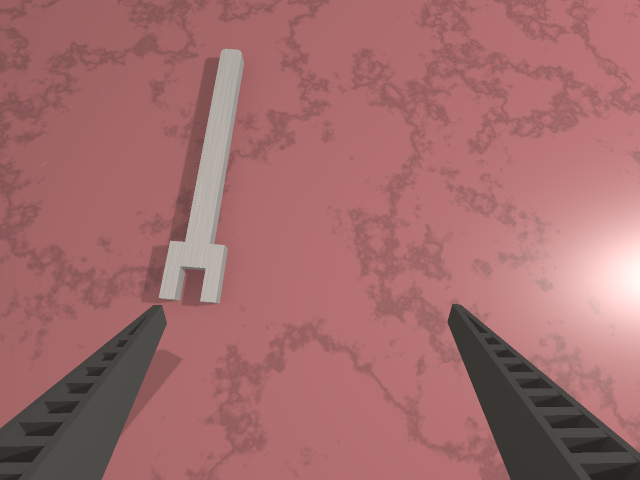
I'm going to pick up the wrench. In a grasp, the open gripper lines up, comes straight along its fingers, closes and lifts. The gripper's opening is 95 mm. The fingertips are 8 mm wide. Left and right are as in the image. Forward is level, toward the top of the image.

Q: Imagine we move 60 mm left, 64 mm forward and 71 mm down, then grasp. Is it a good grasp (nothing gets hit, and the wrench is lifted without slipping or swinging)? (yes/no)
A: yes
